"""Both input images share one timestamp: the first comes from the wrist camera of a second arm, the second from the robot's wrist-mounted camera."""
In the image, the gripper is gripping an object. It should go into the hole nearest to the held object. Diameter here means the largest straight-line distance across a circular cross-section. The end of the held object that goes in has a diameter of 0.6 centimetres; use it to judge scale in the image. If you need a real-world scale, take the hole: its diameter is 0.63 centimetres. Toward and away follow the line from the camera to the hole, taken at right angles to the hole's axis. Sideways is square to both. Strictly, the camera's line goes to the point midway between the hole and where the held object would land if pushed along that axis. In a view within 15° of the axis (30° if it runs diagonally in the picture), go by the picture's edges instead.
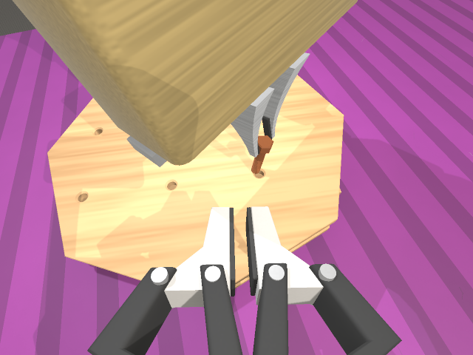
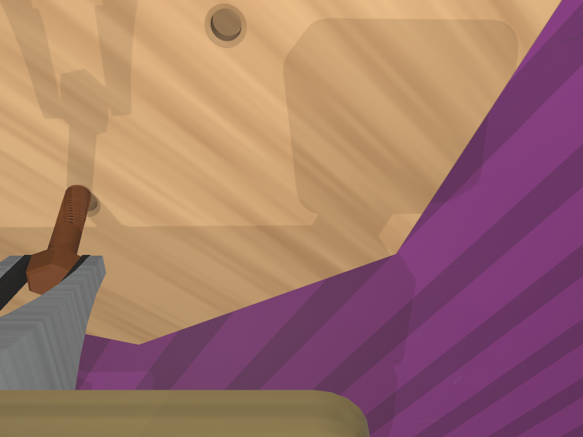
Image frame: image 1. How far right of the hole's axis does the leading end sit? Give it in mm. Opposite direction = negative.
-2.7
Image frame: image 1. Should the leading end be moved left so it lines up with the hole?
No
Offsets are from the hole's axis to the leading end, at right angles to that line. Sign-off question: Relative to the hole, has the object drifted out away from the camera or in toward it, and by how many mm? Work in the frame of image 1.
Out away from the camera, 1.9 mm
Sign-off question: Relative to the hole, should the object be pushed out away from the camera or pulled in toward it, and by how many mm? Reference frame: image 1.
In toward the camera, 1.9 mm
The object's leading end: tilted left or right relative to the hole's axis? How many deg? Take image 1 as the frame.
Left, 9 degrees
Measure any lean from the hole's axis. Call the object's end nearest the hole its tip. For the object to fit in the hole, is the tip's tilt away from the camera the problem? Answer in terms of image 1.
No
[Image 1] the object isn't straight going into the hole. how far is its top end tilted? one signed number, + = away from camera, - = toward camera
+3°
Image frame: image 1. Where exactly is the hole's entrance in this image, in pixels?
(259, 173)
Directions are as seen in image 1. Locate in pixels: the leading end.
(255, 170)
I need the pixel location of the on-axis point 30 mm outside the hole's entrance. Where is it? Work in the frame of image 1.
(261, 145)
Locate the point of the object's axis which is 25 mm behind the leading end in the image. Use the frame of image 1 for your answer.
(263, 146)
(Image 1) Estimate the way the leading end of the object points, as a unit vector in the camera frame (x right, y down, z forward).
[-0.11, 0.53, 0.84]
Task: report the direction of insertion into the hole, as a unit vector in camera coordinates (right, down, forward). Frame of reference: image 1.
[0.05, 0.51, 0.86]
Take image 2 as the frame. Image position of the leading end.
(78, 193)
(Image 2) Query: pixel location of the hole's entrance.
(82, 203)
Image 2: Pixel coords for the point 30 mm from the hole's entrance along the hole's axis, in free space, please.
(32, 287)
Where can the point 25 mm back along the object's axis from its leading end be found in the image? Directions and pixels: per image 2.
(57, 268)
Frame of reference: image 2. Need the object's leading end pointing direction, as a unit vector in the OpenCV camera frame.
[-0.17, -0.65, 0.74]
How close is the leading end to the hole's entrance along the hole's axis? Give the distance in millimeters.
0.6 mm
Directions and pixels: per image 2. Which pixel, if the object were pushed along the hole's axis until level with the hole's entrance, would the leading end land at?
(79, 192)
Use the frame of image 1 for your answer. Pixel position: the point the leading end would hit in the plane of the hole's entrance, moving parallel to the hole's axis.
(255, 170)
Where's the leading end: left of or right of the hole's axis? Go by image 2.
Left
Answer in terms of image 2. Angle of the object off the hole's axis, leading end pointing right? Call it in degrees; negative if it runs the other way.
-9
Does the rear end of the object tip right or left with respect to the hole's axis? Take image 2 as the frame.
Right
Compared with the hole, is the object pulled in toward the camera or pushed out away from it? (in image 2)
Pulled in
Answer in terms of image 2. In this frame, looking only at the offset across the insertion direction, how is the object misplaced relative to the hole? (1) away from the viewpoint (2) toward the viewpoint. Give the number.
2
